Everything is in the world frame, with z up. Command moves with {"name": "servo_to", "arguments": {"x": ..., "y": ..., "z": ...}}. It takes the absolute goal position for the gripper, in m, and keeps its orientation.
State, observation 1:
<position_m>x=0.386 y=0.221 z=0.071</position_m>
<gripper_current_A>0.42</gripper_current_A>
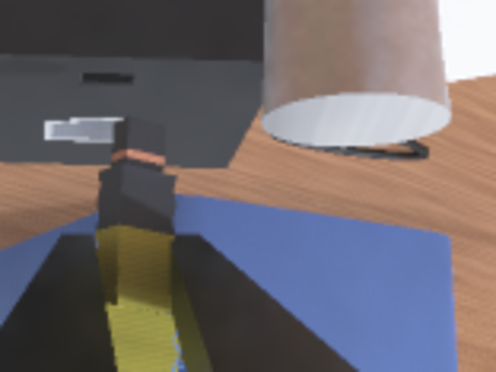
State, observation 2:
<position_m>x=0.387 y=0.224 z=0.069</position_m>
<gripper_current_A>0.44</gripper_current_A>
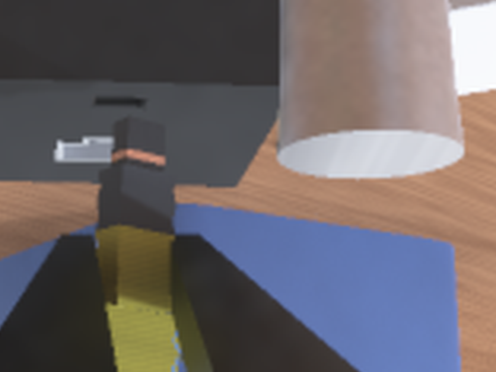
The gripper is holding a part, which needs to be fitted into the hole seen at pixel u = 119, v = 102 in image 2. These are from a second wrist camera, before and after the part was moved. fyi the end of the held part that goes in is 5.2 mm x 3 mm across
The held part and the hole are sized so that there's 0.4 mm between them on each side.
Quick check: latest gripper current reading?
0.44 A
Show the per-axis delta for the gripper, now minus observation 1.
x=0.001 y=0.003 z=-0.002
